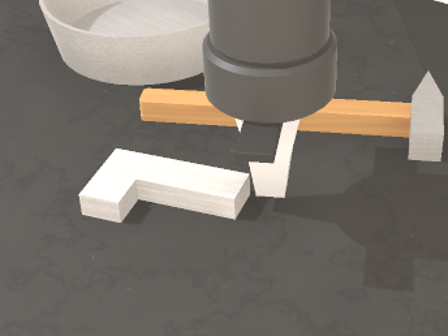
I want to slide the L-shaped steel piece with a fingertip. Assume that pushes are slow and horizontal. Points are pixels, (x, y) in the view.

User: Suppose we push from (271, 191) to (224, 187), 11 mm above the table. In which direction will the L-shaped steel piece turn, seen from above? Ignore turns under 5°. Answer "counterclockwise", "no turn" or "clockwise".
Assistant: no turn
